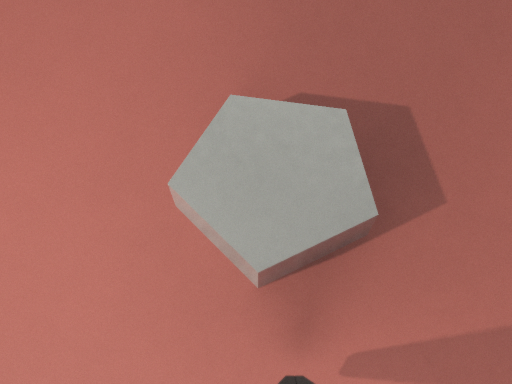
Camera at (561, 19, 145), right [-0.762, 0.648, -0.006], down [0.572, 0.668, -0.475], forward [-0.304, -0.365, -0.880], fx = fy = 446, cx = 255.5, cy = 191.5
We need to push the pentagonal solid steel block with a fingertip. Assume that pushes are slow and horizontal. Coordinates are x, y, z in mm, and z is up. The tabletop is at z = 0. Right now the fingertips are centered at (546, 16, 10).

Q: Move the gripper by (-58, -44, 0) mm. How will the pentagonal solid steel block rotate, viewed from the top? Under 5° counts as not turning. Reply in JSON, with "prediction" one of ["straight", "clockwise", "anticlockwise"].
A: {"prediction": "anticlockwise"}

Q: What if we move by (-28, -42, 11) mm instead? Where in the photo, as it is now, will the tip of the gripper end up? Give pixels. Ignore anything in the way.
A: (270, 207)
